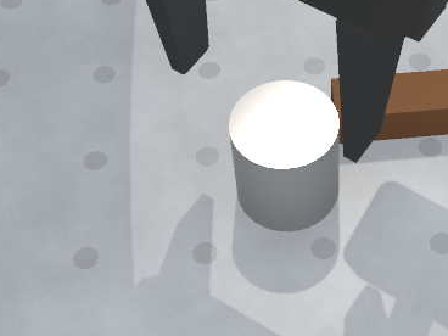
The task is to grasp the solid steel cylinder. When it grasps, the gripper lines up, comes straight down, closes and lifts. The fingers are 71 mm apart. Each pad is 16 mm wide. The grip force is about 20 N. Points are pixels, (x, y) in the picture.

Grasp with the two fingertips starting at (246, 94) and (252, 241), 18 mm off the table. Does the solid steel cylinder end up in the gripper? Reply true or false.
true
